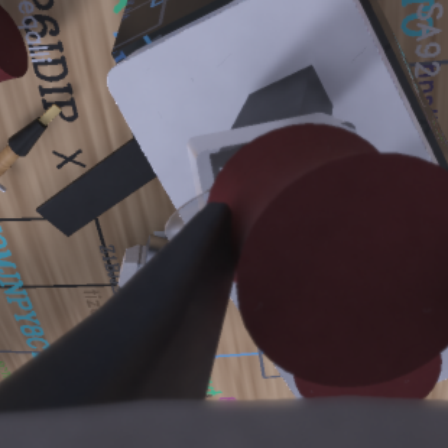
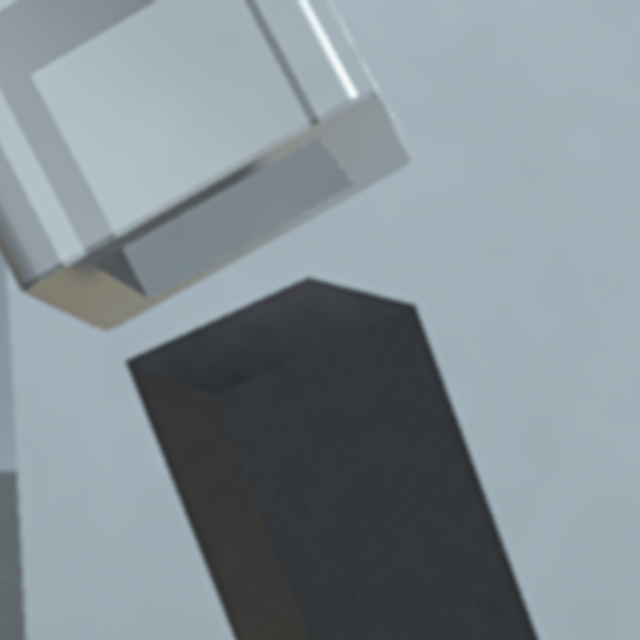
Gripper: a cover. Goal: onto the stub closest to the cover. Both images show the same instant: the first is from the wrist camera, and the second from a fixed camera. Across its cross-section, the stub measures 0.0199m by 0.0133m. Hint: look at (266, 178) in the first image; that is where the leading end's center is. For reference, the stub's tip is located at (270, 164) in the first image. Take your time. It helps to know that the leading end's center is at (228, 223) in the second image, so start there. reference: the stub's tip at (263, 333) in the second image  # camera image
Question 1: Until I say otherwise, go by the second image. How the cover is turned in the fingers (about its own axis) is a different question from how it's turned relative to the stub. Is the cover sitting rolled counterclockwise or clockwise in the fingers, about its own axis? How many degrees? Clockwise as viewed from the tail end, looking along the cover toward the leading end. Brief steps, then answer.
Across its leading end, its midline runs from (63, 315) to (398, 128)
Square in the fingers, that would run from (71, 317) to (392, 124)
So it's rolled about 10° counterclockwise
So: Counterclockwise, 10°

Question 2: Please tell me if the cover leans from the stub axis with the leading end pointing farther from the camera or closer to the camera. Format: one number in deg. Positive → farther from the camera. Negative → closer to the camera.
-20

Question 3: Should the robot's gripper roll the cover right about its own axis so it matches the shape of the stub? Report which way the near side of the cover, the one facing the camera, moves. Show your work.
Across its leading end, its midline runs from (63, 315) to (398, 128)
Matched to the stub, that would run from (61, 306) to (394, 141)
So it's rolled about 18° left
So: Yes
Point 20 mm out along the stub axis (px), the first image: (258, 201)
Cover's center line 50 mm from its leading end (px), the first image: (333, 241)
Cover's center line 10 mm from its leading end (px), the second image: (153, 81)
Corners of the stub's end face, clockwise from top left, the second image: (124, 360), (308, 276), (415, 304), (214, 396)
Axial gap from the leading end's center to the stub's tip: 7.3 mm
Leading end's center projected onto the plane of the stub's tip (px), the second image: (269, 331)
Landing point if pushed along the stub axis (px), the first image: (270, 166)

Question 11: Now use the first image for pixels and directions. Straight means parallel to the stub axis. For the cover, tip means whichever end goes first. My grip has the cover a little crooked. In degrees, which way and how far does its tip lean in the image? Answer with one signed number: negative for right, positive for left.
14°

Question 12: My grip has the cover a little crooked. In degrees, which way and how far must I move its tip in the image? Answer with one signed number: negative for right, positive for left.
-14°
